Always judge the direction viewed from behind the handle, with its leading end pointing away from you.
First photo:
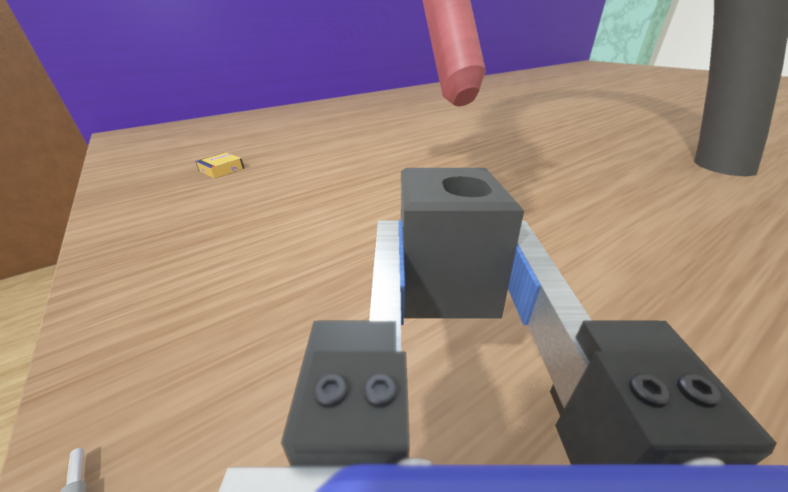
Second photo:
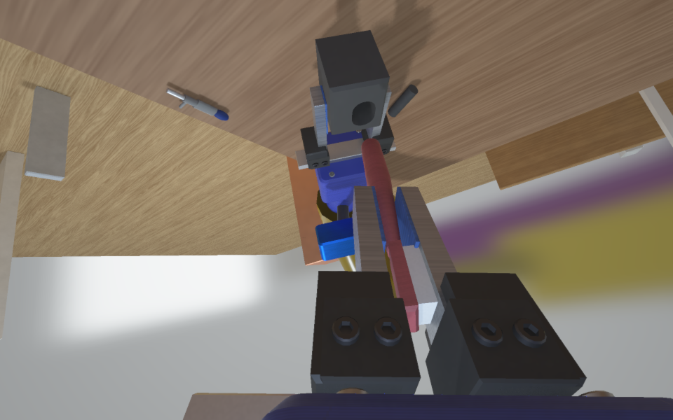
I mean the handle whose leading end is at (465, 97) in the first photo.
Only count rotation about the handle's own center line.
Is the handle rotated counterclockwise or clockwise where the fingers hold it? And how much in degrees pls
counterclockwise, 11 degrees

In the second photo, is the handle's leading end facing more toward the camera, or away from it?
away
